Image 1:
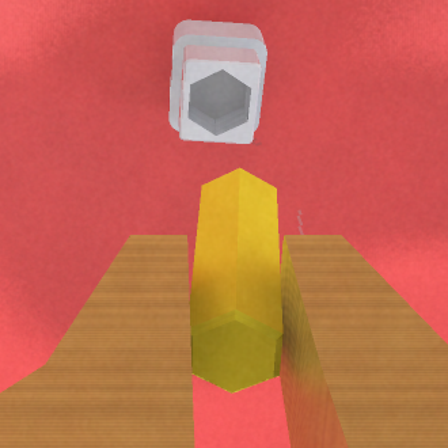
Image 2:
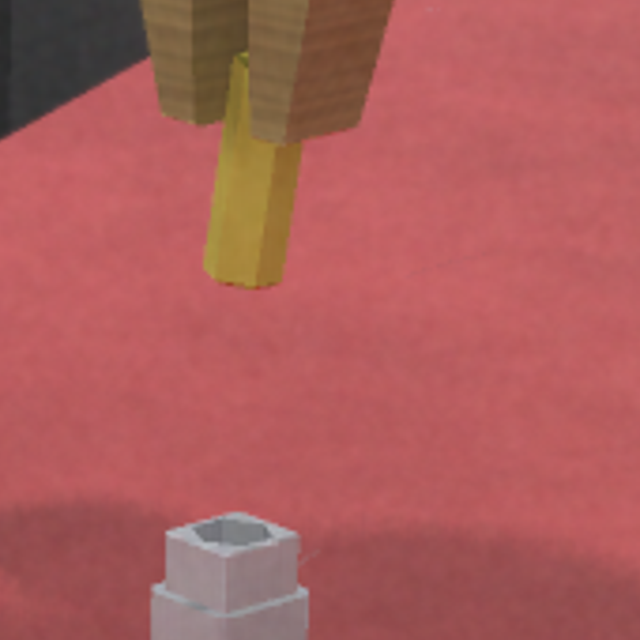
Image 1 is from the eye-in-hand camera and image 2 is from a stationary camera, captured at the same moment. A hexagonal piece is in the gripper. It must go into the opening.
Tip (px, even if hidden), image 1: (238, 202)
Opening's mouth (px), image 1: (219, 103)
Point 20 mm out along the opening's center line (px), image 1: (224, 143)
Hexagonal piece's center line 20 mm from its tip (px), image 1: (235, 280)
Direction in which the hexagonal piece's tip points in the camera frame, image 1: [0.08, -0.54, 0.84]
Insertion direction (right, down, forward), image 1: [0.00, -0.48, 0.88]
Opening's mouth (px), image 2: (232, 532)
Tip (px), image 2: (241, 279)
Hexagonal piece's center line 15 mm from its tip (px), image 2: (255, 186)
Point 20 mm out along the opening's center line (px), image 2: (237, 411)
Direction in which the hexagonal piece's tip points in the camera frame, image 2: [-0.09, 0.93, 0.35]
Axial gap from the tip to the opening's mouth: 41 mm
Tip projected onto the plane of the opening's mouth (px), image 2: (232, 529)
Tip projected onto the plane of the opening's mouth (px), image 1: (224, 107)

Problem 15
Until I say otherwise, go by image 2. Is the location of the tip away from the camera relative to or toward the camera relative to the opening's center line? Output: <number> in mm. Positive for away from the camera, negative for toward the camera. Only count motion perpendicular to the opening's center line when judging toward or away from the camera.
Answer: +1

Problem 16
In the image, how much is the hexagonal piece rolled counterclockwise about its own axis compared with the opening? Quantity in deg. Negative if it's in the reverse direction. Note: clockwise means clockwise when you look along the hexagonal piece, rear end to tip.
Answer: +4

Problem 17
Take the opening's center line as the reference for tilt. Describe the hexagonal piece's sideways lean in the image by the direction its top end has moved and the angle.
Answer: Right, 6°

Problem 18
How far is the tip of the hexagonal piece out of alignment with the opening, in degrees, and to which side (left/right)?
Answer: 6 degrees, left
